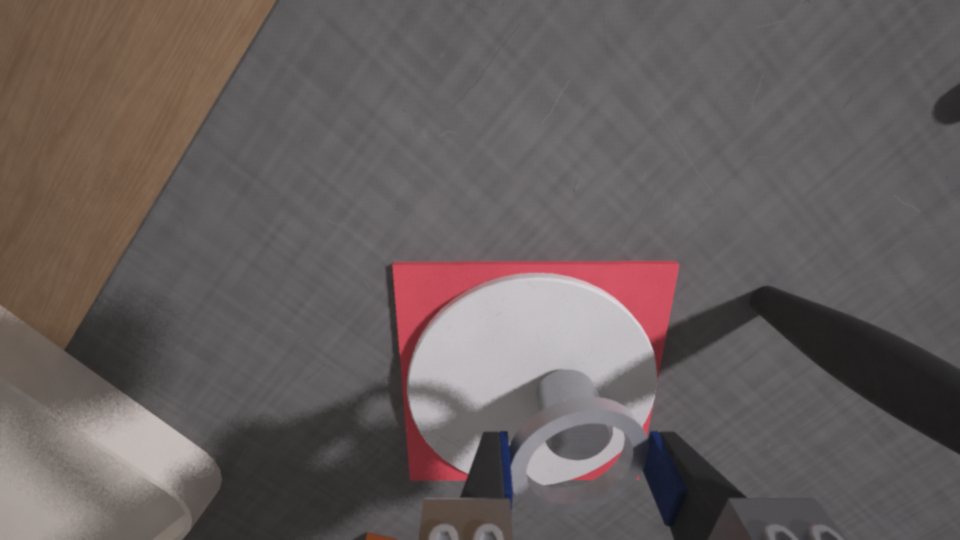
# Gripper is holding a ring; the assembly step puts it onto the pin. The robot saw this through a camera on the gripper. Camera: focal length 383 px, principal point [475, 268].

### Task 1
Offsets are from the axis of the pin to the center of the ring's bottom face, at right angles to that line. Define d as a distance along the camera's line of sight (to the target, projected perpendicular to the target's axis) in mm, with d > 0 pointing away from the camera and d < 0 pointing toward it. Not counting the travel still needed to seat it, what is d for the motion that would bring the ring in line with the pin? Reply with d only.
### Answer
19
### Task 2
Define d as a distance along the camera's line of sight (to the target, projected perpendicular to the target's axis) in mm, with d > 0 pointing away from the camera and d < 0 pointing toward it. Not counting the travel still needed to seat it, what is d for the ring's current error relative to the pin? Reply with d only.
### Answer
-19
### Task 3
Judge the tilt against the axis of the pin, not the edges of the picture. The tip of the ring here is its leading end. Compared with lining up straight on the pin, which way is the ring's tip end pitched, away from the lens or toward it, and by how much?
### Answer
Toward the lens, 6°
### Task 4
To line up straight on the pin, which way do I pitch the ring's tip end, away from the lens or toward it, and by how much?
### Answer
Away from the lens, 6°
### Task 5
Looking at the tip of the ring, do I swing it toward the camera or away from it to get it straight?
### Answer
Away
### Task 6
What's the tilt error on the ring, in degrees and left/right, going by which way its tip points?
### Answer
6° left
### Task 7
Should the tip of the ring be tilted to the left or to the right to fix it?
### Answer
The tip should be tilted to the right.
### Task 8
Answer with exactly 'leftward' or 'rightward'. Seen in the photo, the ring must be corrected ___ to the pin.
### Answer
rightward
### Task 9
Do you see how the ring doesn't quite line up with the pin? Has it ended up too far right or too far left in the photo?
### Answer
It's ended up too far left.
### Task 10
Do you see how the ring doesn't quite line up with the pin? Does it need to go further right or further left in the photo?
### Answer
It needs to go further right.
